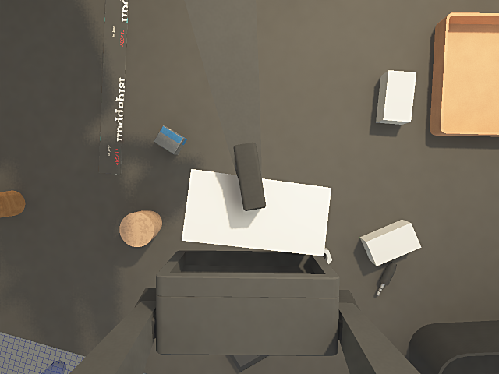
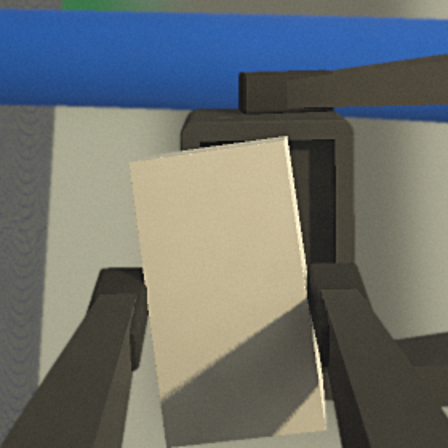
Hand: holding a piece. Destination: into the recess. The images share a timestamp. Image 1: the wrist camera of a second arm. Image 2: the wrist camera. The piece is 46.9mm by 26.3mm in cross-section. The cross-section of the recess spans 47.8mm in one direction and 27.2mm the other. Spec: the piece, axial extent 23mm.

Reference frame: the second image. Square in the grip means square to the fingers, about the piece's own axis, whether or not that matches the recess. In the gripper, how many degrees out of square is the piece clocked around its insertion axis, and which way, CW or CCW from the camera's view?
7° CCW

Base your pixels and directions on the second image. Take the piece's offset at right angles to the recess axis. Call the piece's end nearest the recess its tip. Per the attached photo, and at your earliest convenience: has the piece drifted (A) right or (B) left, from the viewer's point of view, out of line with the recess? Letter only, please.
B

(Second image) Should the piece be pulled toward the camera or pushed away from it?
pushed

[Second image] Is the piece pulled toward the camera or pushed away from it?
pulled

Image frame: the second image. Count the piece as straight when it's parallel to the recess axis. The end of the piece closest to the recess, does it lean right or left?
It leans right.

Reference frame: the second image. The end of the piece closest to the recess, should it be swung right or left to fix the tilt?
It should be swung left.

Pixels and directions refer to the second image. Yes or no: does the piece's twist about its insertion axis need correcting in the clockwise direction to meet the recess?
Yes

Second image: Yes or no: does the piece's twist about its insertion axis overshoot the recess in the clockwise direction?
No

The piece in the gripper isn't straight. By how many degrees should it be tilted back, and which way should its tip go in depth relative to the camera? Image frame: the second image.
7°, tip toward the camera
